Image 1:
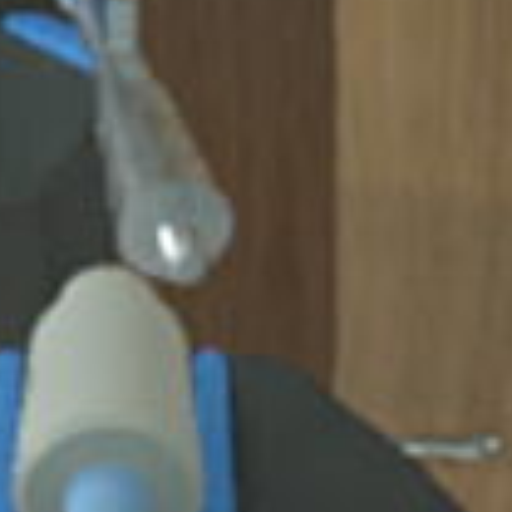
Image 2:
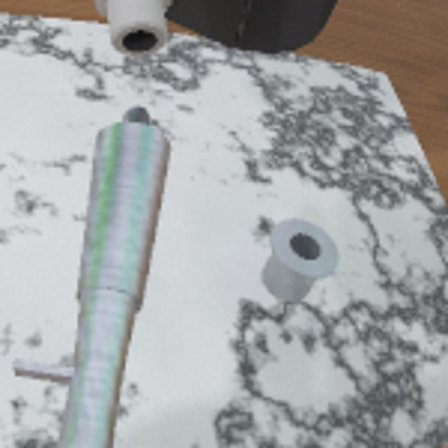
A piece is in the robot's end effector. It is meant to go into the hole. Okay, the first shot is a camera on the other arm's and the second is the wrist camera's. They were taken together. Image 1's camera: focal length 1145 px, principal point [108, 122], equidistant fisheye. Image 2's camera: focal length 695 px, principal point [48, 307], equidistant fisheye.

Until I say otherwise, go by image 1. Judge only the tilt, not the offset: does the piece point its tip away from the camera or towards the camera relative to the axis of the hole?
Away

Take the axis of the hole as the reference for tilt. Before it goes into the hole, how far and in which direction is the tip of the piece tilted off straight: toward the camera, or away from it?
13° away from the camera

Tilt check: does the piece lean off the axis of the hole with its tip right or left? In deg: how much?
Right, 7 degrees

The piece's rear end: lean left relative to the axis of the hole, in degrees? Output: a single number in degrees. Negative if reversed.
7

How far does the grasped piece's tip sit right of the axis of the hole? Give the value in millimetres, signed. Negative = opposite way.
6.1
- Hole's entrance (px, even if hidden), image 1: [108, 311]
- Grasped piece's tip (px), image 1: [188, 269]
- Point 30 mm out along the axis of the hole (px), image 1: [108, 180]
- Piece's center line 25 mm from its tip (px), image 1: [136, 119]
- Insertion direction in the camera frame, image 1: [0.00, 0.26, -0.96]
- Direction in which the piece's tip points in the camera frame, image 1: [0.14, 0.46, -0.87]
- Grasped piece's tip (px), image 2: [137, 112]
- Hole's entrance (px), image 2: [139, 41]
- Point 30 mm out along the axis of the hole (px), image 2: [166, 268]
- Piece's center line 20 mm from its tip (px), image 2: [117, 247]
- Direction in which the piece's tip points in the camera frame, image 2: [0.18, -0.90, 0.40]
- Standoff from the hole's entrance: 6.8 mm
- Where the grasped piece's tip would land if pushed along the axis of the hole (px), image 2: [132, 69]
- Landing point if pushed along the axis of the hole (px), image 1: [194, 305]
